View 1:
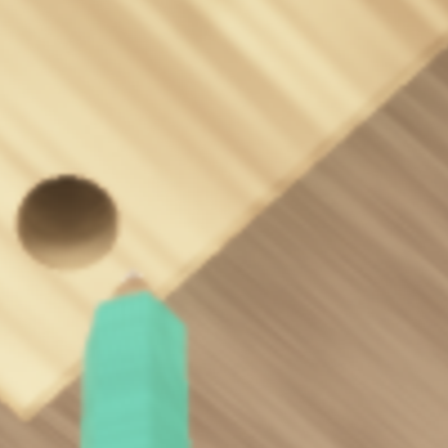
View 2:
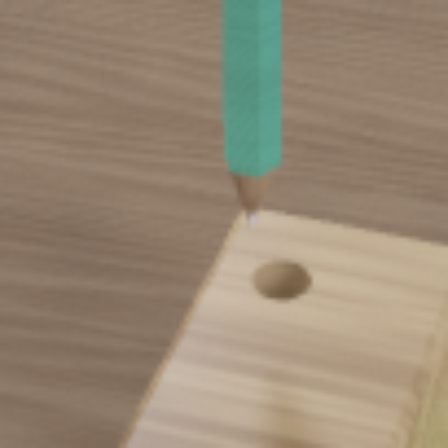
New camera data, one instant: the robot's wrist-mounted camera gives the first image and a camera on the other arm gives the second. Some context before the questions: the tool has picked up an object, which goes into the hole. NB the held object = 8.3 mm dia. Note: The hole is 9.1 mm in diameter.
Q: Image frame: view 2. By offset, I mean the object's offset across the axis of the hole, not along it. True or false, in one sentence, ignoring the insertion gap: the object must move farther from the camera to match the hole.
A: True, it must move farther from the camera.

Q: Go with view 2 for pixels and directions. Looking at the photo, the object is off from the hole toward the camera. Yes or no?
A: Yes

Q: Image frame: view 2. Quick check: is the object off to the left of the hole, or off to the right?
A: It's off to the left.

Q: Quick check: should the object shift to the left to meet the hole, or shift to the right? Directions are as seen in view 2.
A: It should shift to the right.

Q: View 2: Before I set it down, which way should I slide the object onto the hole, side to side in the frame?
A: Right
